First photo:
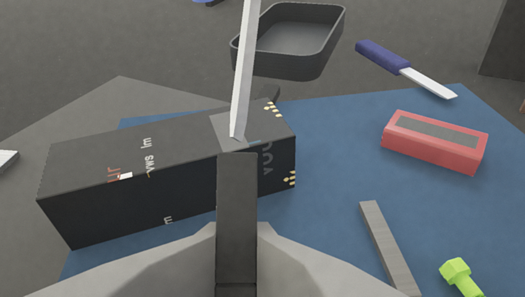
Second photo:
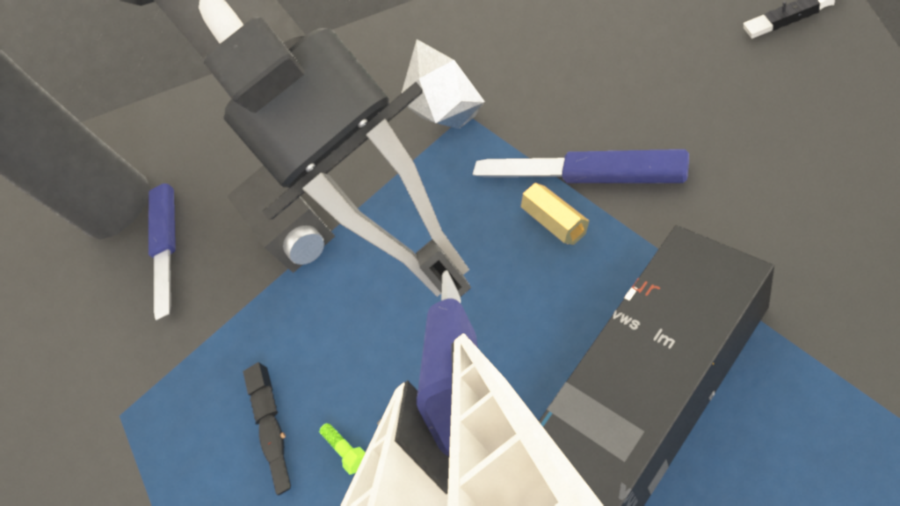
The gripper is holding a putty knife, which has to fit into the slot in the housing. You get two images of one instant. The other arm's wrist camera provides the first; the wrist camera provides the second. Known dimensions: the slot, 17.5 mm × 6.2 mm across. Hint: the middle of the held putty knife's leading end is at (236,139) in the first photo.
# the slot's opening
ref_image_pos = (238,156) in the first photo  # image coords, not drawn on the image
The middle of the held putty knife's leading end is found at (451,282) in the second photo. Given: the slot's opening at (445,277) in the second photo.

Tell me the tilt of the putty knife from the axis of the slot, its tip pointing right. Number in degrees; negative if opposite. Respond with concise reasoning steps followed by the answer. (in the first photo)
Tip at (236,139)
50 mm back along its center line: (251,11)
If it were straight, that would be at (237,11)
The difference has a component of 14.1 px right
At about 2.61 px/mm, that's 14.1 / 2.61 = 5.4 mm
Its tail end leans asin(5.4 / 50) = 6° that way, so its tip points left
So: -6
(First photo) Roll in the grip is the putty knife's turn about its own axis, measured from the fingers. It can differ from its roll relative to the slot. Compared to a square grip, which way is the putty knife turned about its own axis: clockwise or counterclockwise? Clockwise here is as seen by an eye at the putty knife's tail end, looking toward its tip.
clockwise
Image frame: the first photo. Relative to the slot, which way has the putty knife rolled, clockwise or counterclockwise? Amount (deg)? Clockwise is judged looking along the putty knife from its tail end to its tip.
clockwise, 14°
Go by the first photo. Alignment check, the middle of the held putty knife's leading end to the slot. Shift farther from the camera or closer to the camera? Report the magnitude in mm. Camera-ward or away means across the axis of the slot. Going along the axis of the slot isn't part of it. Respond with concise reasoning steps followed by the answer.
Tip at (236,139), slot at (238,156)
Gap along the axis ≈ 6.3 mm
Pushed straight in, it lands at (236,156)
Its miss has a component of 0.7 px farther from the camera
Scale that way ≈ 0.29 px/mm
Offset = 0.7 / 0.29 = 2.4 mm
So: closer, 2.4 mm
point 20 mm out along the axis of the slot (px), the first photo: (239,101)
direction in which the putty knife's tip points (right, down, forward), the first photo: [-0.11, 0.99, -0.12]
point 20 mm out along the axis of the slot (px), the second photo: (449,285)
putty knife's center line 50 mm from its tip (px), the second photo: (451,313)
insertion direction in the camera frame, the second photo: [-0.09, -0.13, 0.99]
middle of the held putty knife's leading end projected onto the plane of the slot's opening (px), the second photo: (450,279)
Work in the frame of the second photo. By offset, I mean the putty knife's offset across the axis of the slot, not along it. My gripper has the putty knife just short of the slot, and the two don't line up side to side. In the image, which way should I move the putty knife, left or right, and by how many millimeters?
Left, 2.3 mm
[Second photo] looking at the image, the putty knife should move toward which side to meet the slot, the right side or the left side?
the left side
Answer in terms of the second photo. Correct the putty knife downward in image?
No
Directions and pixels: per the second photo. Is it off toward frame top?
No
